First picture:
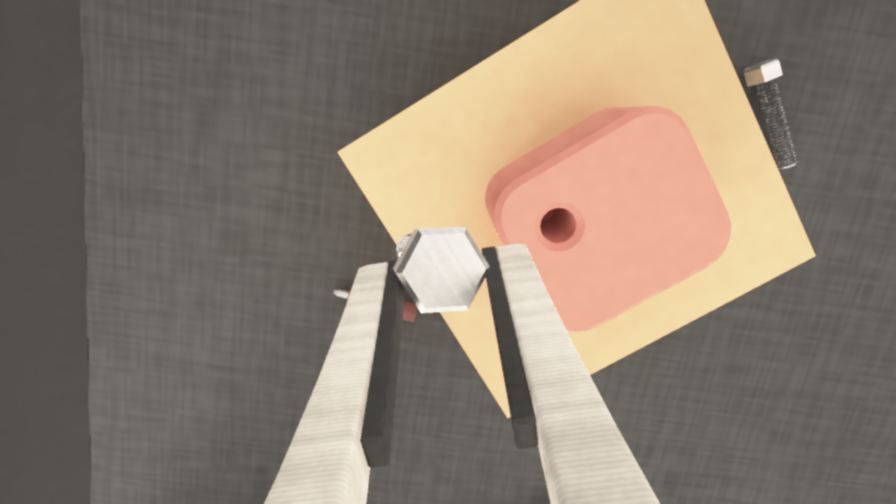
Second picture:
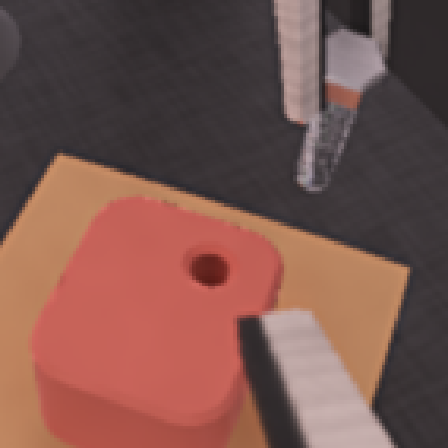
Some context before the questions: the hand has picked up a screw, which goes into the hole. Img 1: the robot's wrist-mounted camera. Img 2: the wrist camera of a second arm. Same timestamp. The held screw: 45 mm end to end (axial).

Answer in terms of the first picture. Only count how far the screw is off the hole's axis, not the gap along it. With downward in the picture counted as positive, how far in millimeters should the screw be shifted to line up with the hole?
-5 mm
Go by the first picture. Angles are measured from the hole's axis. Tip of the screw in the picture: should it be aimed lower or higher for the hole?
higher
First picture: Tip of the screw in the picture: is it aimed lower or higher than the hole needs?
lower
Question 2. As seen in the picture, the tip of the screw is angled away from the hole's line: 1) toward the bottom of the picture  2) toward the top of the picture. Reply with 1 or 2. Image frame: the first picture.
1
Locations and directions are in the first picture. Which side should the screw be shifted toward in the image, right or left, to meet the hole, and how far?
Right, 34 mm
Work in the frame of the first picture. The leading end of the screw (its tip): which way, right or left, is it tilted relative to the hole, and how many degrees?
Left, 9°
